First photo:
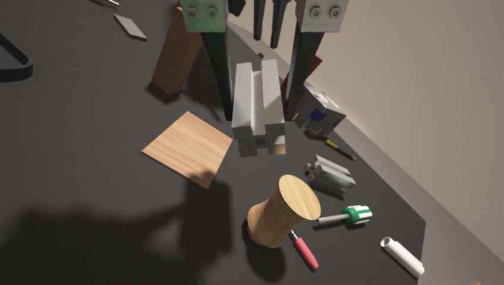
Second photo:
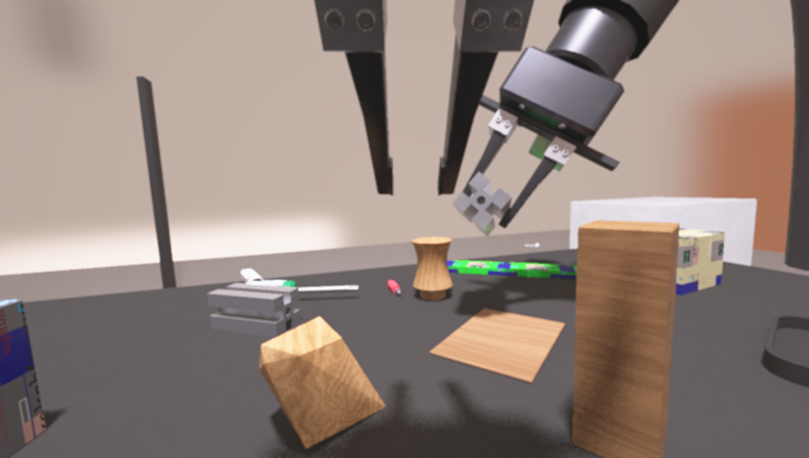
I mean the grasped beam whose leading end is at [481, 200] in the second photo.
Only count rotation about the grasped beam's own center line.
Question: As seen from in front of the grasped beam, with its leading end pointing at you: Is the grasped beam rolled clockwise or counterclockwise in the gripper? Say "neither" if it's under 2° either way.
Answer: clockwise
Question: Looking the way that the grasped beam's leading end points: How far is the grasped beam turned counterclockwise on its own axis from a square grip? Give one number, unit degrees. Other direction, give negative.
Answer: 8
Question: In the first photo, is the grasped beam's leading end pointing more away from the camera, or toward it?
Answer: away
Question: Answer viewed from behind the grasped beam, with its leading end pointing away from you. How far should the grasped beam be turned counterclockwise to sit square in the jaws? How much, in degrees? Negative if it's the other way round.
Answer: -8
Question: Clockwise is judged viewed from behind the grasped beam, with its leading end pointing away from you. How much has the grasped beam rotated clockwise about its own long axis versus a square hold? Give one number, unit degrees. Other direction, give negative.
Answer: -8
